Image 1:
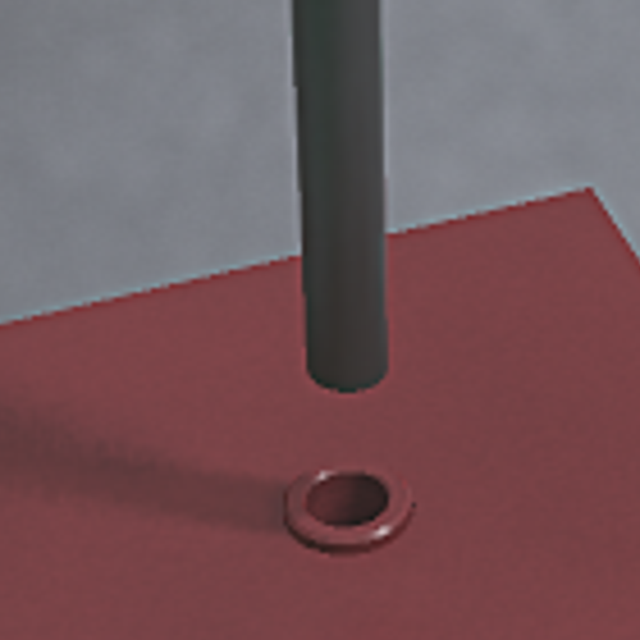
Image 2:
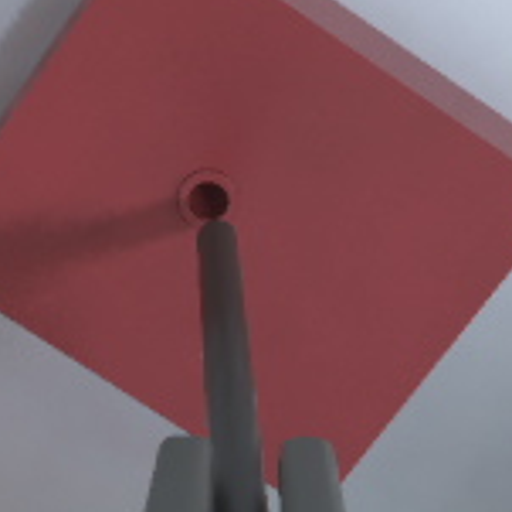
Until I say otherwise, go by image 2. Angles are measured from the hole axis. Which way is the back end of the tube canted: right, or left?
It's canted right.
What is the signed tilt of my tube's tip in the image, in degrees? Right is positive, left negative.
-3.0°
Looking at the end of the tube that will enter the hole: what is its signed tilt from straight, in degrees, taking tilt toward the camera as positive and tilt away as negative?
-2.2°
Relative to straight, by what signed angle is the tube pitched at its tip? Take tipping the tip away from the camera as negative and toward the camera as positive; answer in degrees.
-2.2°
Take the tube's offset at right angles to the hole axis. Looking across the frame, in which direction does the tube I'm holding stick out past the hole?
To the right.
